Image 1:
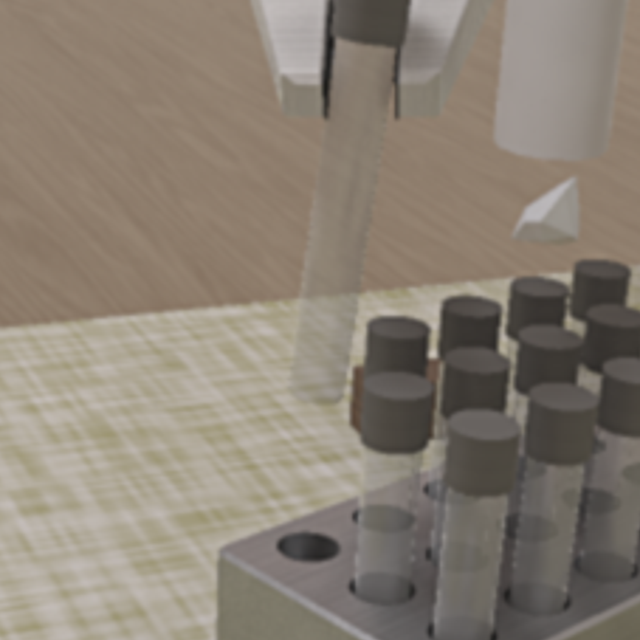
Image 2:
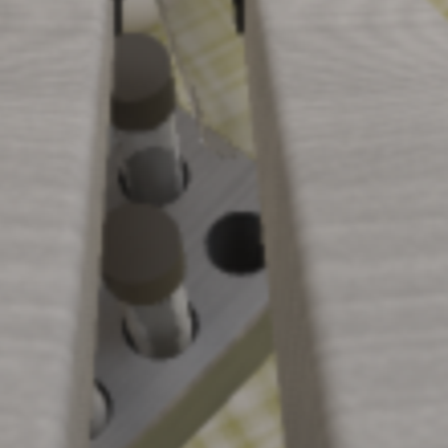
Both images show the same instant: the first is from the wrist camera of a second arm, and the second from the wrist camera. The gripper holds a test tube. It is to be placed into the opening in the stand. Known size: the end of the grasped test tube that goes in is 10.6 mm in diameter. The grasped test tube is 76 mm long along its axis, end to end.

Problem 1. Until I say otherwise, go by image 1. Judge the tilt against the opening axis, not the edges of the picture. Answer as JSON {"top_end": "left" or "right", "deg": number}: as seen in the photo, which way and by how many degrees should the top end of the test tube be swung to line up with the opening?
{"top_end": "left", "deg": 5}
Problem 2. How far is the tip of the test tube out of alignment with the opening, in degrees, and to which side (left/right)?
5 degrees, left
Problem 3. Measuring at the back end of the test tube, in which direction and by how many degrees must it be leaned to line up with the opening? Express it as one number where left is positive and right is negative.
+5°
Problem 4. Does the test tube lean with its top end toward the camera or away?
away
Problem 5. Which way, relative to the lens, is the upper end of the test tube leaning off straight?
Away from the lens
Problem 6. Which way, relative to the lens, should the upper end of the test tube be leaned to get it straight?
Toward the lens
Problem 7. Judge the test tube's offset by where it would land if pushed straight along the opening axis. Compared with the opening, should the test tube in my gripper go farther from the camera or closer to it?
It should go farther from the camera.
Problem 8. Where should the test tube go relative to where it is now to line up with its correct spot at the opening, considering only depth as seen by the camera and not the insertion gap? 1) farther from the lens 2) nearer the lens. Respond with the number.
1
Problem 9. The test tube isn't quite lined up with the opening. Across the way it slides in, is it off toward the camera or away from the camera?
toward
